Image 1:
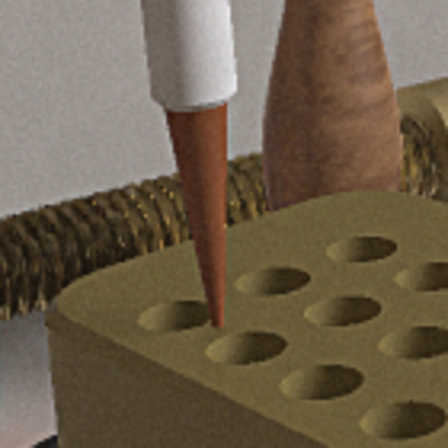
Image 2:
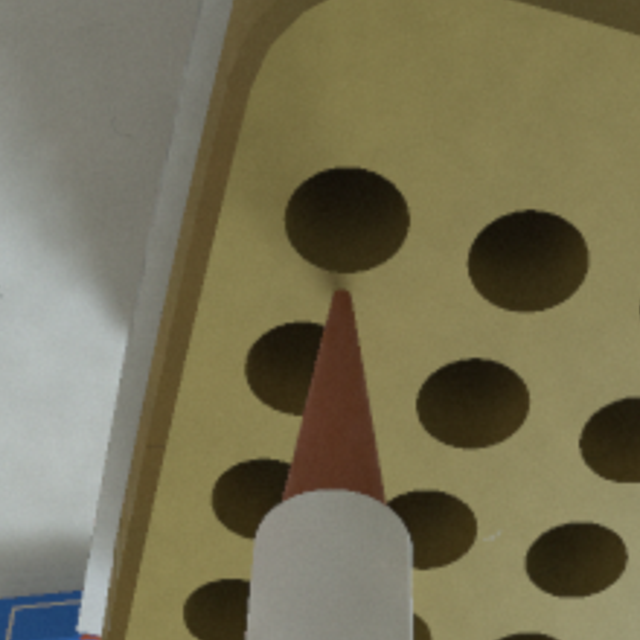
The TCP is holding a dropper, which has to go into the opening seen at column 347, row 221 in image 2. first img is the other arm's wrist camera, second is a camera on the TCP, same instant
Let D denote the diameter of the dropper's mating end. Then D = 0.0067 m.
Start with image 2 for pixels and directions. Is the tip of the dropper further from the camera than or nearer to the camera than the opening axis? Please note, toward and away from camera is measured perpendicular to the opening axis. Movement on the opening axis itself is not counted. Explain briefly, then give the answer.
Image 2: leading end at (342, 297), opening at (347, 221)
Image 1: leading end at (218, 325), opening at (177, 315)
Let g be the gap along the axis, d the offset away from image 2's camera, and s the offset to the right in image 2
s ≈ -0.4 mm
In image 2 it looks 5.4 mm out along the axis: 0.5 g + 0.87 d = 5.4
In image 1 it looks -1.5 mm out along the axis: 0.92 g - 0.26 d + 0.28 s = -1.5
Solving: g = 0.2 mm, d = 6.1 mm
=> Further
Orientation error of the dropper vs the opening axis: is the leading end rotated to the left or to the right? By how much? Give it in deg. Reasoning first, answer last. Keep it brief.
Leading end at (342, 297)
30 mm back along its center line: (331, 590)
If it were straight, that would be at (343, 590)
The difference has a component of 12.4 px to the left
At about 18.14 px/mm, that's 12.4 / 18.14 = 0.7 mm
Its rear end leans asin(0.7 / 30) = 1° that way, so its leading end points to the right
=> 1° right
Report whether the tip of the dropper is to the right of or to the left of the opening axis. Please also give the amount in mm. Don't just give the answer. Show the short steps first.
Leading end at (342, 297), opening at (347, 221)
Gap along the axis ≈ 0.2 mm
Pushed straight in, it lands at (342, 295)
Its miss has a component of 5.5 px to the left
Scale that way ≈ 14.63 px/mm
Offset = 5.5 / 14.63 = 0.4 mm
=> 0.4 mm left
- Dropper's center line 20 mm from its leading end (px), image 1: (200, 151)
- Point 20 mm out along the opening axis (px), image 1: (162, 142)
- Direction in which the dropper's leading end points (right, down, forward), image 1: [0.04, 0.96, 0.27]
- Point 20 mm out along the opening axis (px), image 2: (348, 392)
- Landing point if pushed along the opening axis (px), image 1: (218, 327)
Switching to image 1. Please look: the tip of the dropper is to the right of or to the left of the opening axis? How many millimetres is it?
4.2 mm right
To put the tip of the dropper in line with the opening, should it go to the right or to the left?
Left
